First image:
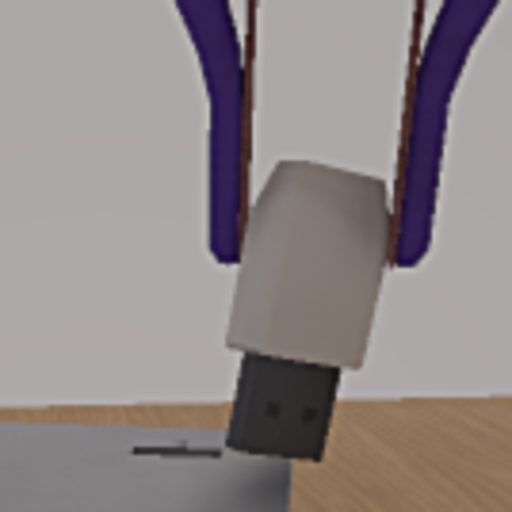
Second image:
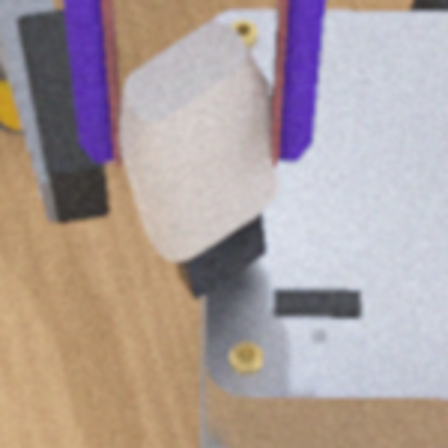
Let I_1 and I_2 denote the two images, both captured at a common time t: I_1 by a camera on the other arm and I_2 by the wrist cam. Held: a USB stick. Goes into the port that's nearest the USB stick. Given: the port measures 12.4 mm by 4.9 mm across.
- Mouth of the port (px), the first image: (176, 451)
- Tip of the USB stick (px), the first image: (273, 454)
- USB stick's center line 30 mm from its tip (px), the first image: (324, 207)
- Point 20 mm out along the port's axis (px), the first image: (178, 297)
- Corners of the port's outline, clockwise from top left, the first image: (133, 446), (224, 449), (220, 457), (127, 454)
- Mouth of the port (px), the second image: (317, 303)
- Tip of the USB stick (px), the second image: (223, 265)
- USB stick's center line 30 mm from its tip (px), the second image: (190, 99)
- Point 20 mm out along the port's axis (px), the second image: (337, 187)
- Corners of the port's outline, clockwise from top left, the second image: (272, 288), (361, 289), (362, 319), (273, 318)
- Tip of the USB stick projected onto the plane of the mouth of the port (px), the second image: (223, 272)
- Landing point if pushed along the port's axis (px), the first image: (272, 464)
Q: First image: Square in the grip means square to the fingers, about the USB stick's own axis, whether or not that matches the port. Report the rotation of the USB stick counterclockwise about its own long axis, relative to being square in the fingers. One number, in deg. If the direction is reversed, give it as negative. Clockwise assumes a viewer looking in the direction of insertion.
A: 31
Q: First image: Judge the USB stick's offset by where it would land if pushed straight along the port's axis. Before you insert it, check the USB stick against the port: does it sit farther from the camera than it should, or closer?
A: Closer
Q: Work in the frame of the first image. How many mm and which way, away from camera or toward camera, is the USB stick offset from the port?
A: 6.0 mm toward the camera.
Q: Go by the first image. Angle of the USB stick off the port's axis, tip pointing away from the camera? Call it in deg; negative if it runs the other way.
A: -7
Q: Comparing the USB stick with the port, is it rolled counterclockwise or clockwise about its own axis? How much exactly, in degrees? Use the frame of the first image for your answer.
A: Counterclockwise, 31°
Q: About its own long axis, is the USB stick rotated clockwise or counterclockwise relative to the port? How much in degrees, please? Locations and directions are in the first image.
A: Counterclockwise, 31°
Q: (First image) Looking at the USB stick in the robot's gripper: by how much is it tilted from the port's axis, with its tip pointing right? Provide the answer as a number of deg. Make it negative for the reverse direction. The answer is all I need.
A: -9
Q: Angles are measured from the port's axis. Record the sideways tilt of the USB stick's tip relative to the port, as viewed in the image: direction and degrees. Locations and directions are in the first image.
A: Left, 9°
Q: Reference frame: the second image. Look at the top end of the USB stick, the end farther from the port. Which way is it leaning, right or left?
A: Left
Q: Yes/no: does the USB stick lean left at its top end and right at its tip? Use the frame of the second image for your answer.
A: yes
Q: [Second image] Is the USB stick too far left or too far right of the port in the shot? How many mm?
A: Left, 13.5 mm
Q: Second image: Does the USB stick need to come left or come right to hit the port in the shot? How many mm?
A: Right, 13.5 mm
